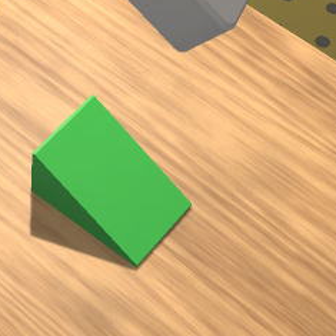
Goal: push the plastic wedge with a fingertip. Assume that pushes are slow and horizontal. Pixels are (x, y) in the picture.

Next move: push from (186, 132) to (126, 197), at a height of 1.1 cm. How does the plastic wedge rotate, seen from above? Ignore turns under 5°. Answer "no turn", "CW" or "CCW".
CW
